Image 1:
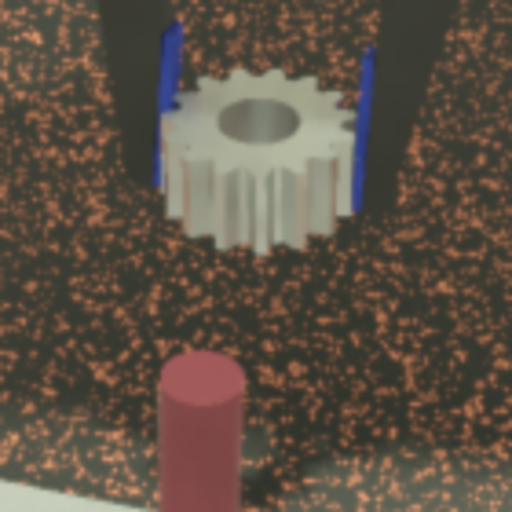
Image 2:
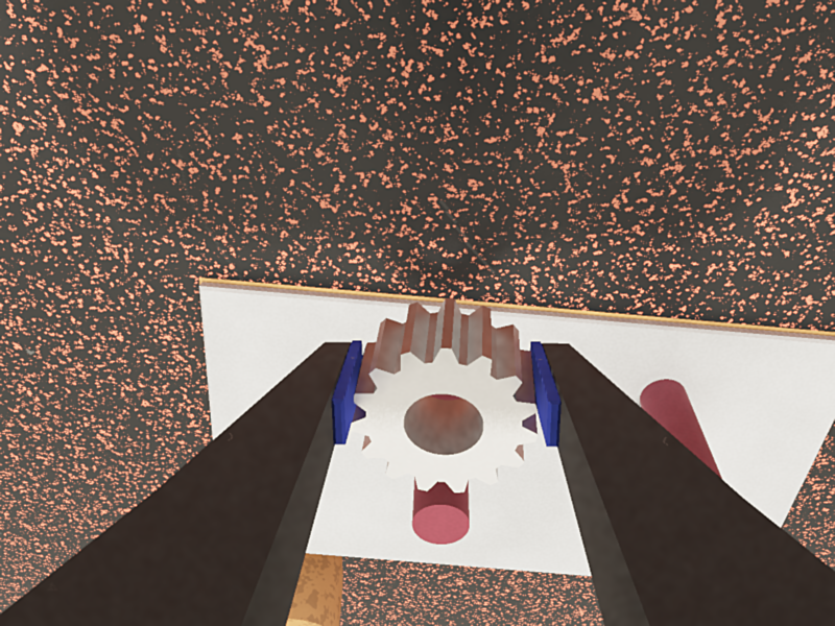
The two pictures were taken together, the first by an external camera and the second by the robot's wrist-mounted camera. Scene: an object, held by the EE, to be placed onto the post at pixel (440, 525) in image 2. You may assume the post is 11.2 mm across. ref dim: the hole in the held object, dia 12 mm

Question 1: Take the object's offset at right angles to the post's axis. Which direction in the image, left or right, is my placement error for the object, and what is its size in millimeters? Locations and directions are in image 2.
Right, 1.0 mm
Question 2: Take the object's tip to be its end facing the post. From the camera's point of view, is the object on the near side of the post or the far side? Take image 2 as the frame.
The near side.
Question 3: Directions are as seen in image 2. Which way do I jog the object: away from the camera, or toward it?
away
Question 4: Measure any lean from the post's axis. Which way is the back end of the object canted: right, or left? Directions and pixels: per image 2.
It's canted left.
